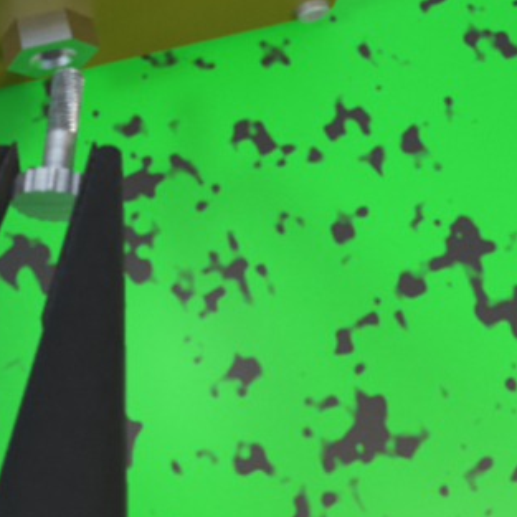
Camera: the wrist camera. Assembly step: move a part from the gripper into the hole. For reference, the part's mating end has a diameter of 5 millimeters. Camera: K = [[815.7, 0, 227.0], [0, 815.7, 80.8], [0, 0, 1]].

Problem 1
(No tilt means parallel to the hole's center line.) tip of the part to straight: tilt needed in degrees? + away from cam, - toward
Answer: -12°
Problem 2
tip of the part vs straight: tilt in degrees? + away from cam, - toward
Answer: +12°
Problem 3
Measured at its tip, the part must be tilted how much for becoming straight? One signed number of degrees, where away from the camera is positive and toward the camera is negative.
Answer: -12°
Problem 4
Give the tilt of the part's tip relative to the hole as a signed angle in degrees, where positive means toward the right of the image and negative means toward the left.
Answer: +17°
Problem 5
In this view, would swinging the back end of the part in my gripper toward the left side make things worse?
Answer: Yes
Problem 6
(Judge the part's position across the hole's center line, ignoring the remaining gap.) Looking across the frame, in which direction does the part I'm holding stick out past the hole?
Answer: To the right.
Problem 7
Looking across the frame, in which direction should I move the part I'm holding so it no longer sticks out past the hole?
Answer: To the left.
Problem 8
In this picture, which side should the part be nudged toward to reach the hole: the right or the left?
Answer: It should be nudged toward the left.
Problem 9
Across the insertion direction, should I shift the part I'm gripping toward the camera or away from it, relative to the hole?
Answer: I should shift it away from the camera.
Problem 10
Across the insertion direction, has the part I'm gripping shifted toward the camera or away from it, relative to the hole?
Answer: It has shifted toward the camera.
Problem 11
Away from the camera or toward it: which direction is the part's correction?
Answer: Away from the camera.
